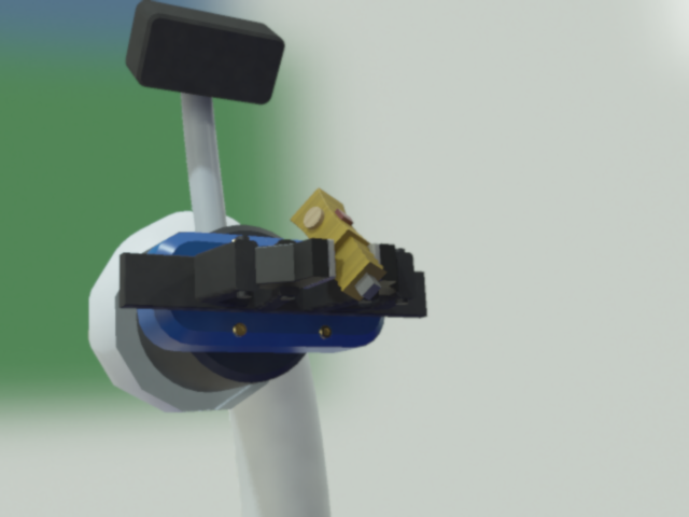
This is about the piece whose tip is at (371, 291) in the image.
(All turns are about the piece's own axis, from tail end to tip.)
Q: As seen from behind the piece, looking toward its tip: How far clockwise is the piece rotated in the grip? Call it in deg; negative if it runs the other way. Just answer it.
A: -25

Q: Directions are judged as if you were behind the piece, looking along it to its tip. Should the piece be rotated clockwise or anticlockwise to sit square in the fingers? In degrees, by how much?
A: clockwise, 25°

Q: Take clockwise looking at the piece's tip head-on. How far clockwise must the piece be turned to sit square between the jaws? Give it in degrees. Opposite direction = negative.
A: -25

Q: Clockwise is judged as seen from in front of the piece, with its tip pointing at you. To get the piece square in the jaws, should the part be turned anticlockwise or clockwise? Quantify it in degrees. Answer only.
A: anticlockwise, 25°
